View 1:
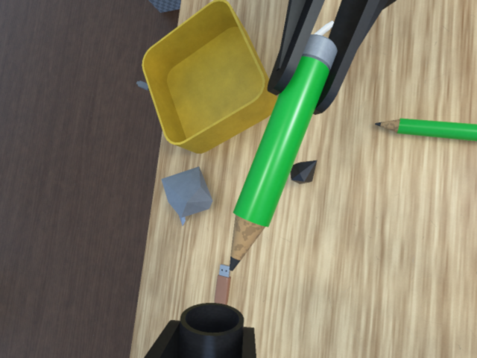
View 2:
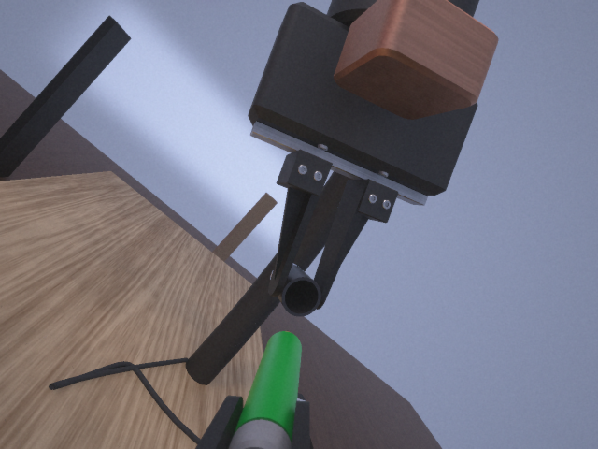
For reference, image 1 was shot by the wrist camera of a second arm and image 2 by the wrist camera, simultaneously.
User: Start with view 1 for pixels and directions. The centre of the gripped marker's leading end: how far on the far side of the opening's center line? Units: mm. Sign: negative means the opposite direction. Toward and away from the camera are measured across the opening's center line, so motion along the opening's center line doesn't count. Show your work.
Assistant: View 1: leading end at (231, 270), opening at (212, 317)
View 2: leading end at (287, 332), opening at (301, 297)
Let g be the gap along the axis, d the offset away from view 1's camera, and s the offset to the right in view 1
s ≈ 5.1 mm
In view 1 it looks 15.9 mm out along the axis: 0.89 g + 0.46 d - 0.01 s = 15.9
In view 2 it looks -15.2 mm across the axis (right is positive): -0.82 d - 0.57 s = -15.2
Solving: g = 10.2 mm, d = 15.0 mm
Answer: 15.0
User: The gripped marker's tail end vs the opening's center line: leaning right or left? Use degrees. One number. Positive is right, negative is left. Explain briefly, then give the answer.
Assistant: Leading end at (231, 270)
50 mm back along its center line: (280, 144)
If it were straight, that would be at (240, 135)
The difference has a component of 39.9 px right
At about 2.7 px/mm, that's 39.9 / 2.7 = 14.8 mm
Its tail end leans asin(14.8 / 50) = 17° that way, so its leading end points left
Answer: 17
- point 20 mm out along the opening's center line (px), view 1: (217, 254)
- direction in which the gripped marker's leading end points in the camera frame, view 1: [-0.36, 0.93, 0.00]
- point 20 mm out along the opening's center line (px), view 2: (313, 310)
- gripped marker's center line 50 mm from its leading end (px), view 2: (276, 384)
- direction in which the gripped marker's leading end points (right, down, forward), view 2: [0.04, -0.03, 1.00]
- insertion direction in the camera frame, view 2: [-0.25, -0.10, 0.96]
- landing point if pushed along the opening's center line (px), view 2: (283, 323)
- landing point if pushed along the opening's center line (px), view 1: (229, 297)
